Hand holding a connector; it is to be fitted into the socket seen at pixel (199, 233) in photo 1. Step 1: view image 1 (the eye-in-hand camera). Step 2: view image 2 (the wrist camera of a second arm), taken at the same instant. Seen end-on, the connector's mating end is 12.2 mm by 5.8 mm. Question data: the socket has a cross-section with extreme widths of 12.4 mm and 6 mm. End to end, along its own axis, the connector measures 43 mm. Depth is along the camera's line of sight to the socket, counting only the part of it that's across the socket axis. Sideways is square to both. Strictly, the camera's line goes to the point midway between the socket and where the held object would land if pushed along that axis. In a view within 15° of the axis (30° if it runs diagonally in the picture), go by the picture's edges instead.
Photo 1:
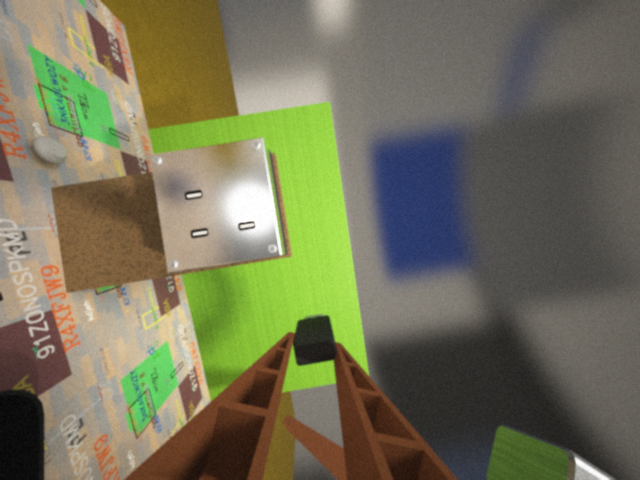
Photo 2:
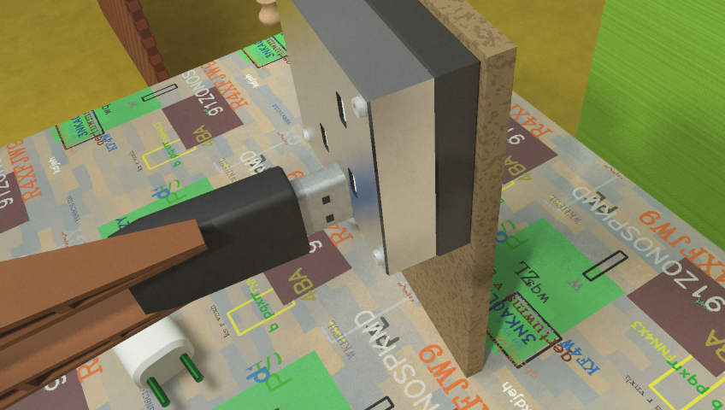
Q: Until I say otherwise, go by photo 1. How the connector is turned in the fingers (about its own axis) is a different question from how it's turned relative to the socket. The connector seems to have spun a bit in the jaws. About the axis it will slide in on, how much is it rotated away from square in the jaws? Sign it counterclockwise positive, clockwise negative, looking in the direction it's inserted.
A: 22°

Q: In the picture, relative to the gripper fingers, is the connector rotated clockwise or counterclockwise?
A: It's rotated counterclockwise.

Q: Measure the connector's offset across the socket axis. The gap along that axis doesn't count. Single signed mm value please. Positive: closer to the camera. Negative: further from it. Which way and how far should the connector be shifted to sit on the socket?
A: -54.3

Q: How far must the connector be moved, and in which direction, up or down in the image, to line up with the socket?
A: 79.8 mm up
